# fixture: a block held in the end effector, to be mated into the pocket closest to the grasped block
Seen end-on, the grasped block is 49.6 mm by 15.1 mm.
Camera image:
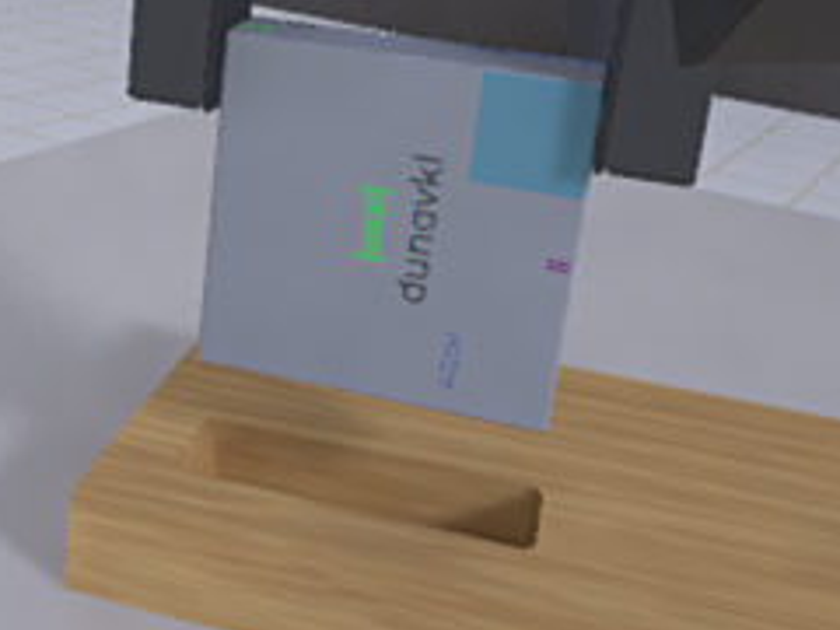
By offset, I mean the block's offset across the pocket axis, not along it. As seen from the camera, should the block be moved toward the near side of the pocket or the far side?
far
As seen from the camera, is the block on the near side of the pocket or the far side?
near
